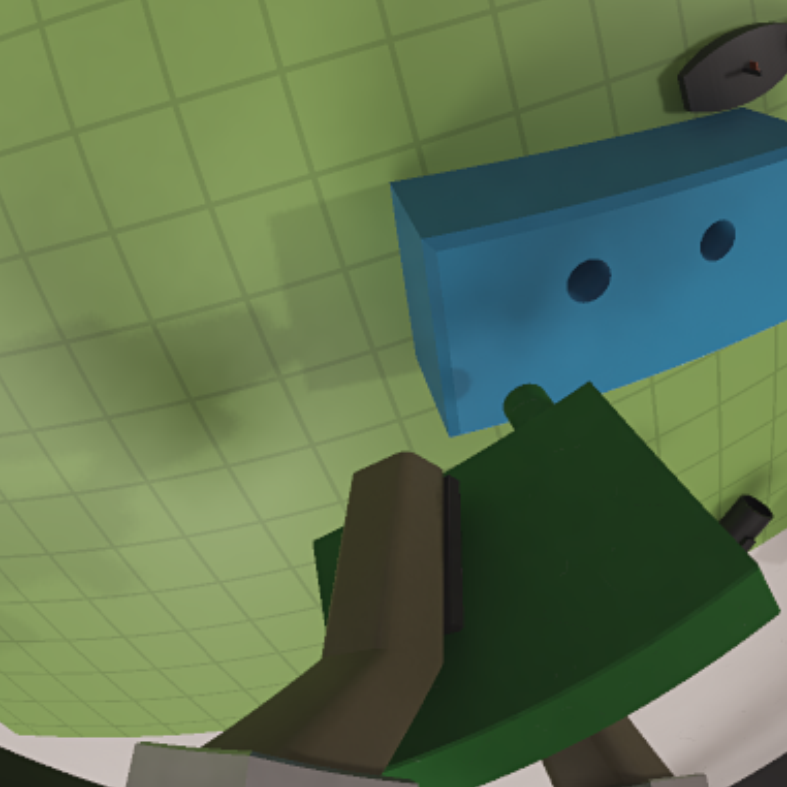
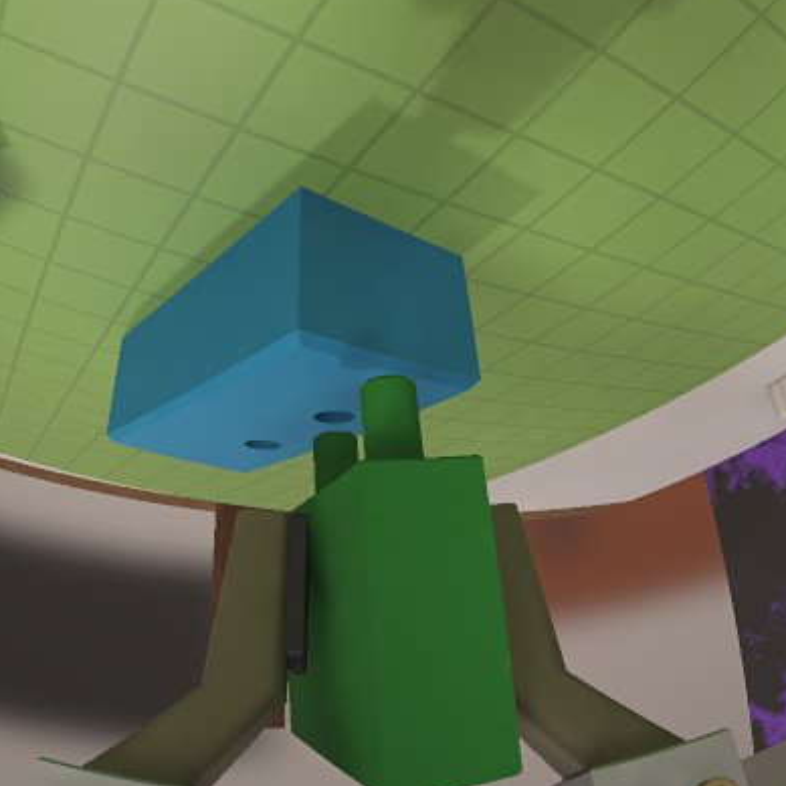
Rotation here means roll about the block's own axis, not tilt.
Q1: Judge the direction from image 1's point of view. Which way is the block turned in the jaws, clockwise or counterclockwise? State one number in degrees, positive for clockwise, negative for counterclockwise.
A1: 14.9

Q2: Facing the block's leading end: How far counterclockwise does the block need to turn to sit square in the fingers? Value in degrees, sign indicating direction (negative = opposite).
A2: -14.9

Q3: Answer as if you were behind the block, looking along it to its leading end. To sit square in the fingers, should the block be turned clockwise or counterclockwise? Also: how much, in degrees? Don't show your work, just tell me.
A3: counterclockwise, 14.9 degrees
